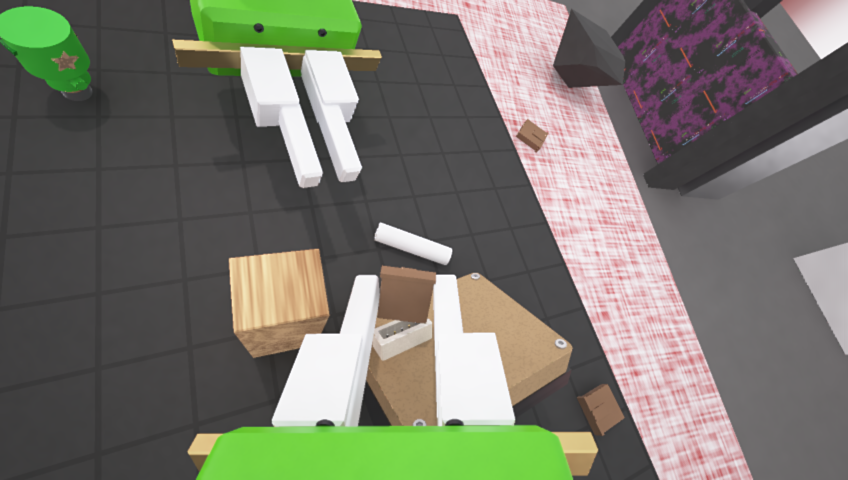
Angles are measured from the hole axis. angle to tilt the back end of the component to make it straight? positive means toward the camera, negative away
+4°
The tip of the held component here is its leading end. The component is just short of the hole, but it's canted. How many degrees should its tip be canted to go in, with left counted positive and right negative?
-10°
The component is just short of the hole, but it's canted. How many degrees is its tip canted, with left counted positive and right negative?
+10°
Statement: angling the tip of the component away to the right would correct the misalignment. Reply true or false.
true
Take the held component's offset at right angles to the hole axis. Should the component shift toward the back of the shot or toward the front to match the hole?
Toward the back
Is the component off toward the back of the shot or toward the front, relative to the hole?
Toward the front
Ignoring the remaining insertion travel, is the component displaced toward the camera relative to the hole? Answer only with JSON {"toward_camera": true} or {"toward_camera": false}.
{"toward_camera": true}
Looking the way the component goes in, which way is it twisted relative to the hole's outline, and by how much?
Clockwise, 32°
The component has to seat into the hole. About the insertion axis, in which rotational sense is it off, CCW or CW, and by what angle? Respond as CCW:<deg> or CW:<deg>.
CW:32
